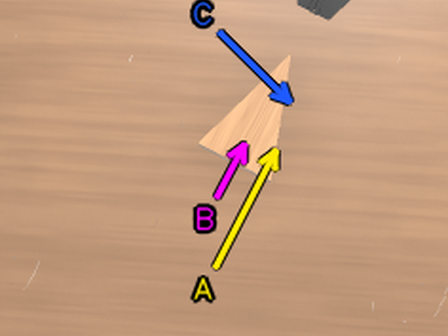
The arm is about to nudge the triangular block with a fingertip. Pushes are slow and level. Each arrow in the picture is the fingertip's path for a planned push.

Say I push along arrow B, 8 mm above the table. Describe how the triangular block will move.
It slides along with almost no turn.
